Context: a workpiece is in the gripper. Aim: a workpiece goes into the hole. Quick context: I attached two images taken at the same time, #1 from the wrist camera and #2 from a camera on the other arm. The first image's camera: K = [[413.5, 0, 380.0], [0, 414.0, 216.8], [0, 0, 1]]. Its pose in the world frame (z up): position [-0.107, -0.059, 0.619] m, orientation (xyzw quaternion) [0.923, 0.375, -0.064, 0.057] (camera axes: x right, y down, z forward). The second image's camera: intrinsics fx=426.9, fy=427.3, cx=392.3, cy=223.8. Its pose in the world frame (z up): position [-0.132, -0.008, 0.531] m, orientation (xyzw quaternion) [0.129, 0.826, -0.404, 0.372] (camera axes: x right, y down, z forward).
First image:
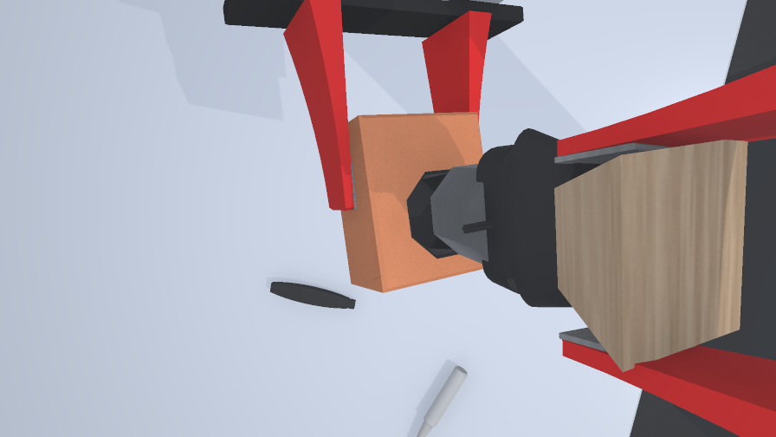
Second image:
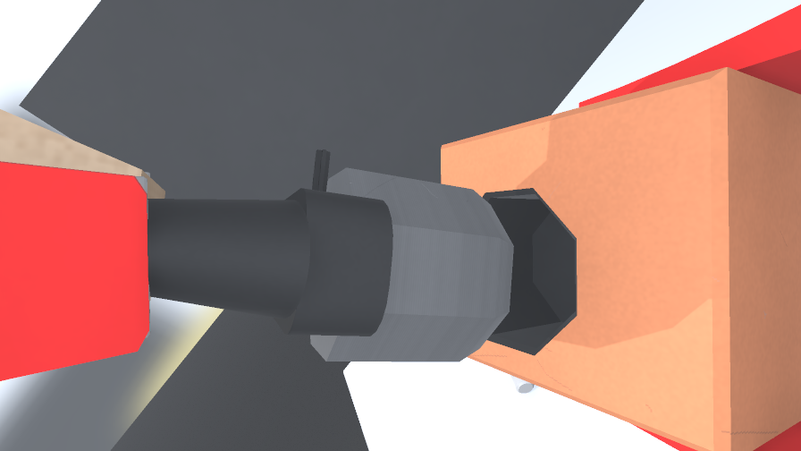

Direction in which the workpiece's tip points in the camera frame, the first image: [-0.33, -0.13, 0.93]
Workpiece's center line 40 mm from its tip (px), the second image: (215, 251)
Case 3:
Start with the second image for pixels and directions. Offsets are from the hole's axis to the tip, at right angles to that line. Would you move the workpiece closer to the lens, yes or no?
No
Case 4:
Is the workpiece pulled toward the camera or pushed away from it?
pulled
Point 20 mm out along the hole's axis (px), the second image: (417, 276)
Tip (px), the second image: (469, 273)
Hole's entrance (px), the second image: (508, 268)
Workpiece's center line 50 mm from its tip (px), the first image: (595, 233)
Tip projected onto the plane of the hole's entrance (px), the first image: (445, 209)
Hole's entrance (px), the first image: (446, 213)
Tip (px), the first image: (464, 207)
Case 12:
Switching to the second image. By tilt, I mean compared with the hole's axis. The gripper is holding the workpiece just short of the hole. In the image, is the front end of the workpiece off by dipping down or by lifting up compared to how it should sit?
down
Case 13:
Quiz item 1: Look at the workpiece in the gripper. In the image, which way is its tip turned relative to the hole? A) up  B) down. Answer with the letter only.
B
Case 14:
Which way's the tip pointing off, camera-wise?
Toward the camera.
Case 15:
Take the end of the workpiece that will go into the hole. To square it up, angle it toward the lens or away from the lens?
Away from the lens
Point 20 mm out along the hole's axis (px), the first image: (485, 209)
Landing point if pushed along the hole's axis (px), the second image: (513, 269)
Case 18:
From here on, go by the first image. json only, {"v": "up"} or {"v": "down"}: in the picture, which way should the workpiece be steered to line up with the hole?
{"v": "down"}
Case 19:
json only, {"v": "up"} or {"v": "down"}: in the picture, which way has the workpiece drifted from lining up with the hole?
{"v": "up"}
